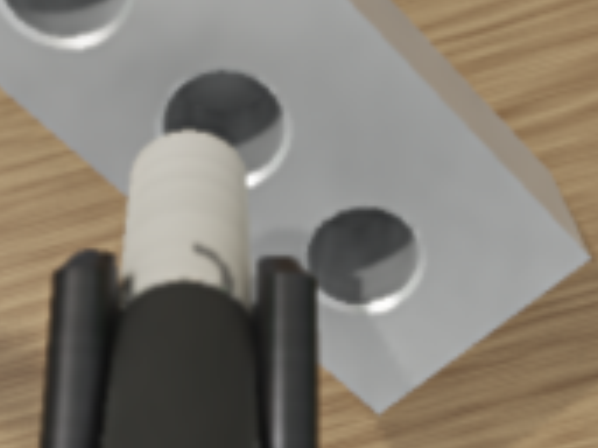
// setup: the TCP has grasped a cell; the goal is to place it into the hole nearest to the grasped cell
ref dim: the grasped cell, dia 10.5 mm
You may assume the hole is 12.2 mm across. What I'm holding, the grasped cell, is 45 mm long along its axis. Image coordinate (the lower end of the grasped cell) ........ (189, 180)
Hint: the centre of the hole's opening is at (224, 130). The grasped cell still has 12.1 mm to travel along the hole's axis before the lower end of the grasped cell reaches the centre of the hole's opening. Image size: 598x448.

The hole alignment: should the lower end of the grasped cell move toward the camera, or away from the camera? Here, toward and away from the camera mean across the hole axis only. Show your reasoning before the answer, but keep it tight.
Tip at (189, 180), hole at (224, 130)
Gap along the axis ≈ 12.1 mm
Pushed straight in, it lands at (192, 121)
Its miss has a component of 7.6 px toward the camera
Scale that way ≈ 9.14 px/mm
Offset = 7.6 / 9.14 = 0.8 mm
Answer: Away
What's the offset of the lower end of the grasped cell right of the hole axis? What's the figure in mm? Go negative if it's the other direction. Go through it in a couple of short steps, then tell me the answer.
Tip at (189, 180), hole at (224, 130)
Gap along the axis ≈ 12.1 mm
Pushed straight in, it lands at (192, 121)
Its miss has a component of 32.0 px left
Scale that way ≈ 10.15 px/mm
Offset = 32.0 / 10.15 = 3.2 mm
Answer: -3.2
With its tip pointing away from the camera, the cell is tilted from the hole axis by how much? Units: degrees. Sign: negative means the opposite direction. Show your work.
If it were straight, the cell would be seen about 28° from end-on
It's seen about 32° from end-on
Its back end leans 32 - 28 = 4° away from the camera, so its tip points toward the camera
Answer: -4
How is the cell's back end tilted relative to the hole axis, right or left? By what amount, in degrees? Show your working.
Tip at (189, 180)
30 mm back along its center line: (182, 402)
If it were straight, that would be at (181, 382)
The difference has a component of 1.1 px right
At about 14.21 px/mm, that's 1.1 / 14.21 = 0.1 mm
Its back end leans asin(0.1 / 30) = 0° that way
Answer: 0°
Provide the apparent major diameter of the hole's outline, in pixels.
123 px
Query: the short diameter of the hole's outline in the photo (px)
110 px
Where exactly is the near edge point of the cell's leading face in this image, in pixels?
(190, 131)
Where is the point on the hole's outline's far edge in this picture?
(222, 184)
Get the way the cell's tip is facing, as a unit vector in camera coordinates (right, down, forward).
[-0.07, -0.57, 0.82]
